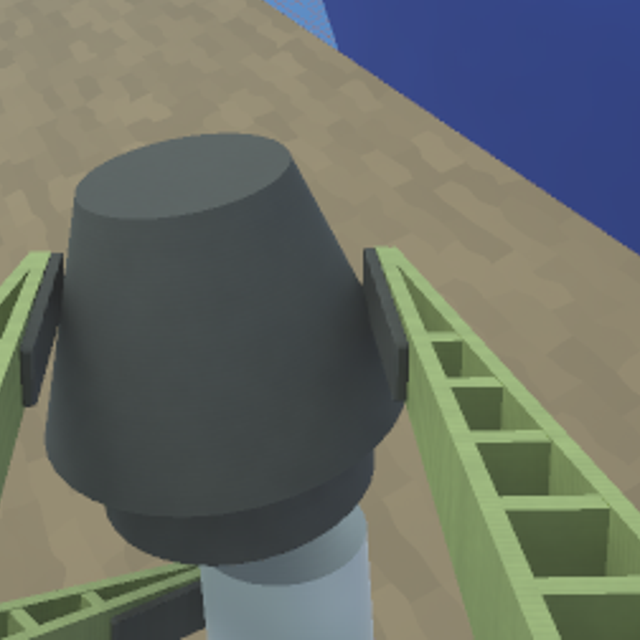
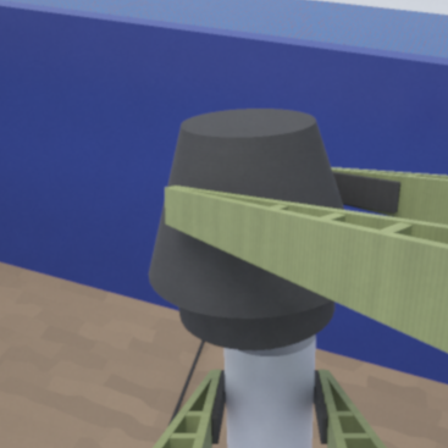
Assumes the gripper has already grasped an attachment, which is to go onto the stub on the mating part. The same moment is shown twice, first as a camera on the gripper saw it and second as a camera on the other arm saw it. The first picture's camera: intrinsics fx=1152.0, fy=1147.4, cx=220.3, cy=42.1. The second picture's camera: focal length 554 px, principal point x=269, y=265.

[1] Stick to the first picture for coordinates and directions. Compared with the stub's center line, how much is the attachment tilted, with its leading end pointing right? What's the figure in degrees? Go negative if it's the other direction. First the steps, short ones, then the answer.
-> Leading end at x=238, y=472
30 mm back along its center line: x=194, y=238
If it were straight, that would be at x=216, y=233
The difference has a component of 22.0 px left
At about 9.04 px/mm, that's 22.0 / 9.04 = 2.4 mm
Its back end leans asin(2.4 / 30) = 5° that way, so its leading end points right
Answer: 5

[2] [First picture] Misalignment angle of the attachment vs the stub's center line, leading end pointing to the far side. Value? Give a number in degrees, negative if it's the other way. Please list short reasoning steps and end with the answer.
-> Leading end at x=238, y=472
30 mm back along its center line: x=194, y=238
If it were straight, that would be at x=216, y=233
The difference has a component of 2.4 px to the near side
At about 3.49 px/mm, that's 2.4 / 3.49 = 0.7 mm
Its back end leans asin(0.7 / 30) = 1° that way, so its leading end points to the far side
Answer: 1

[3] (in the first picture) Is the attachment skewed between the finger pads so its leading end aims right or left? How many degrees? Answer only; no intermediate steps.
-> Right, 9°
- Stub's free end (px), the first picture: x=281, y=527
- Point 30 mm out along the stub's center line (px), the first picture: x=261, y=295
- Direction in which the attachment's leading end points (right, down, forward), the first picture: [0.17, 0.95, 0.25]
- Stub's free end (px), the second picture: x=269, y=332
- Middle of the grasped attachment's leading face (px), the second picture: x=257, y=306
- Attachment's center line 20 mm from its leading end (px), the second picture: x=253, y=216
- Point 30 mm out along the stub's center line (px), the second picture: x=269, y=198
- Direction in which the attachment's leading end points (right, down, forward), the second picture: [0.03, 0.90, 0.44]
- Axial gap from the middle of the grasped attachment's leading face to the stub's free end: 8.0 mm
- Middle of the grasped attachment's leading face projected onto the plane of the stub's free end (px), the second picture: x=257, y=340
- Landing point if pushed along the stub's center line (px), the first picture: x=244, y=531
